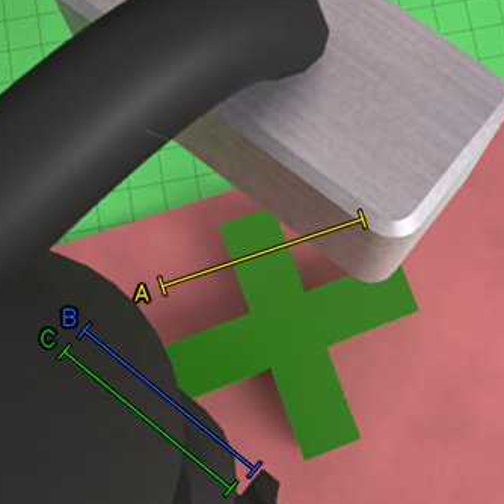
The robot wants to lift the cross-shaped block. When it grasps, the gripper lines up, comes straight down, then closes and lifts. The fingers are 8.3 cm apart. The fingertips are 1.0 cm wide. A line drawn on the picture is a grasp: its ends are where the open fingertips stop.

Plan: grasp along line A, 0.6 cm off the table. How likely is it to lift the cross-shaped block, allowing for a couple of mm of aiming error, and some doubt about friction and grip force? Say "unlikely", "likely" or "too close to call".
likely
